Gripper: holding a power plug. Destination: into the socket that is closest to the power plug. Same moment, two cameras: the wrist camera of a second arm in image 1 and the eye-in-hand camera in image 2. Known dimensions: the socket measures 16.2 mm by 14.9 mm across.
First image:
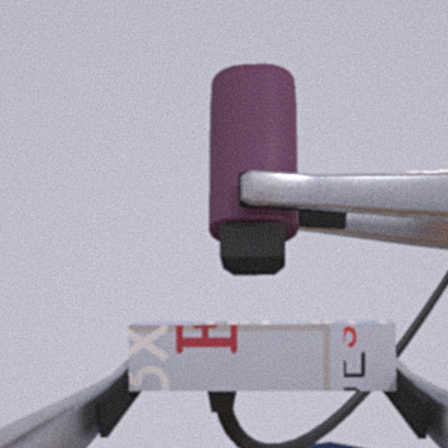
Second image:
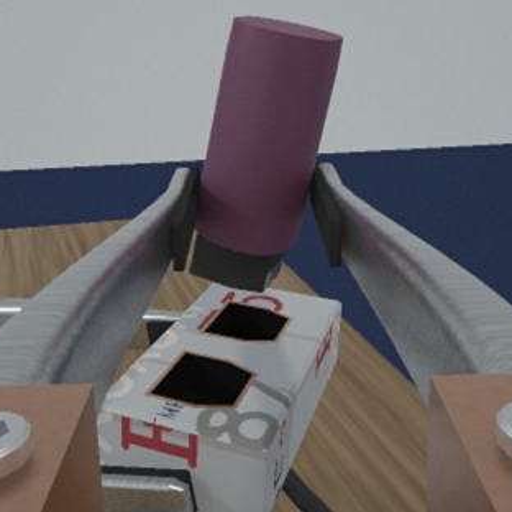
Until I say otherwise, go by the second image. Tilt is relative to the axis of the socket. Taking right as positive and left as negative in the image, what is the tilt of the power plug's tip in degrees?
-8.4°
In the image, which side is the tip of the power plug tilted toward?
Left
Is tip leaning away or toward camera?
away
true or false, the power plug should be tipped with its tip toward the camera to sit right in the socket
true
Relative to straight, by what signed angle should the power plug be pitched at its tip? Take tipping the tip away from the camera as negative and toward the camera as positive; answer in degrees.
+2.5°
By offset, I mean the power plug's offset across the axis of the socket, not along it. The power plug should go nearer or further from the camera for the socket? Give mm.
Further, 7.6 mm.
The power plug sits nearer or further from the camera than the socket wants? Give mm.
Nearer, 7.6 mm.
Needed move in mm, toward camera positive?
-7.6 mm
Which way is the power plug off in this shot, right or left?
It's off to the left.
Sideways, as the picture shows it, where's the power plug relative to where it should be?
Too far left
